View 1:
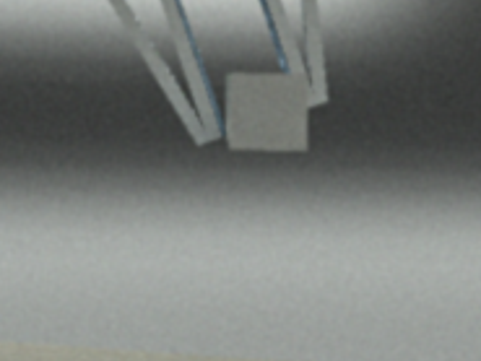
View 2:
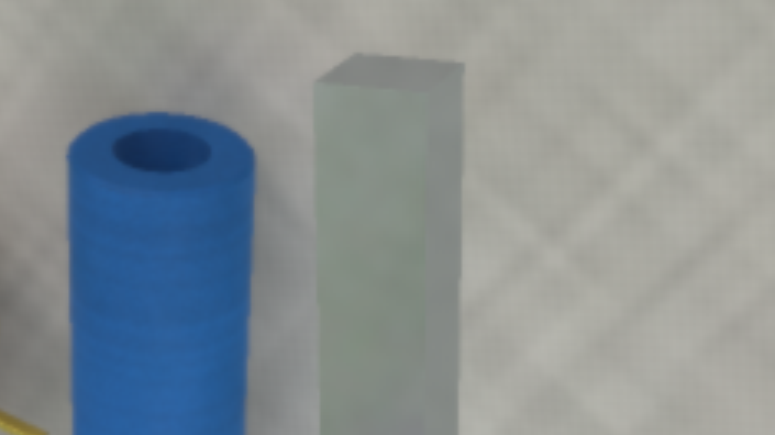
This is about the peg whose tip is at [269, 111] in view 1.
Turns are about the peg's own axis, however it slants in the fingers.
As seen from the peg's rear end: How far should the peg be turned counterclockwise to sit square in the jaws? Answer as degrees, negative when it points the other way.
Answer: -20
